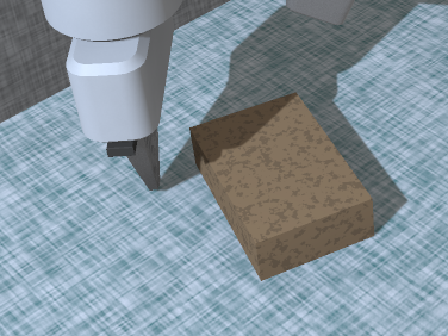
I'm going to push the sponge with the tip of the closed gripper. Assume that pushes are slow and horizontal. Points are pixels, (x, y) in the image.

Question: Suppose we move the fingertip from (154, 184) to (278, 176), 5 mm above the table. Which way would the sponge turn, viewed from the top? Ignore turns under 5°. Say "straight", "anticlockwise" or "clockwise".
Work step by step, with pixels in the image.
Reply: In the image, it goes mostly right.
The center of mass is at (279, 180). Projected to the push's height, it's at (281, 192).
The push's line passes above the center of mass.
Pushing right, above the center of mass, turns it clockwise.
Answer: clockwise
